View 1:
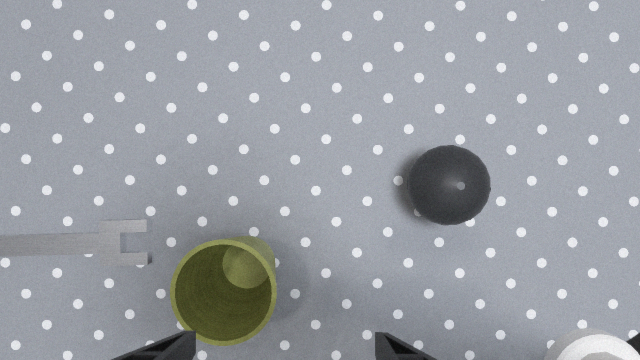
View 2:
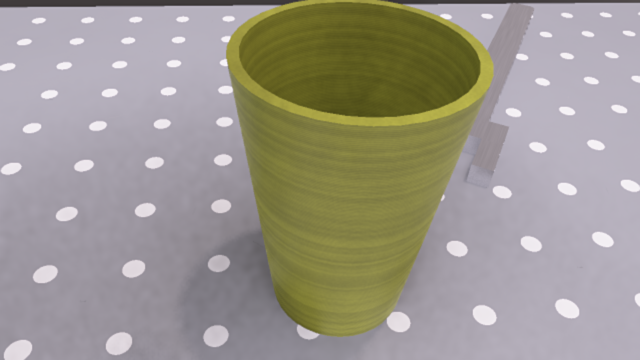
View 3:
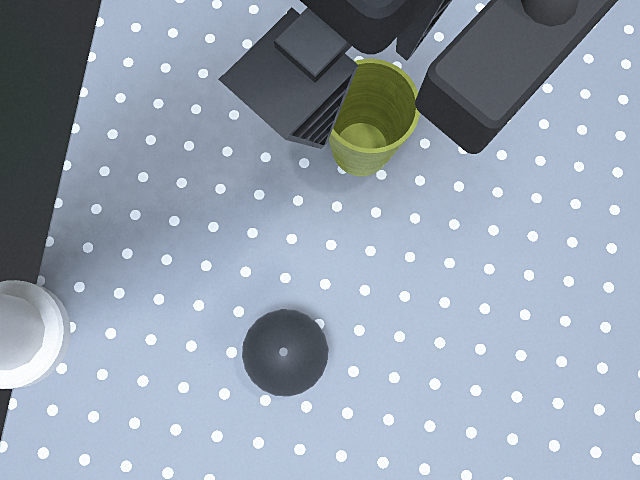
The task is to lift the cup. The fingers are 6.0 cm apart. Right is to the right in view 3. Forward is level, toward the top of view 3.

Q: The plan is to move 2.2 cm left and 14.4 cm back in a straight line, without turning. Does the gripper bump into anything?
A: No
